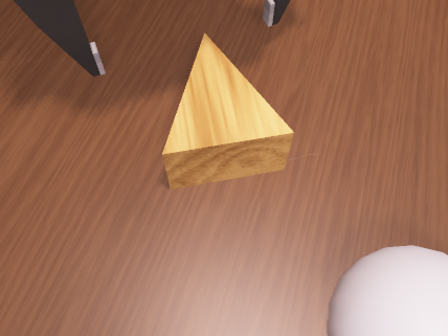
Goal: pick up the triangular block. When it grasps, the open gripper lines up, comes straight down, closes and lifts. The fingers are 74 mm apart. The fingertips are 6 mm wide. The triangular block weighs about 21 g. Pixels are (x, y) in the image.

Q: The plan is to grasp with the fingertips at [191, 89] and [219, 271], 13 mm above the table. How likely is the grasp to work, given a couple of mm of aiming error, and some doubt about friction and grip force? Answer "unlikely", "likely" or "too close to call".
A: too close to call
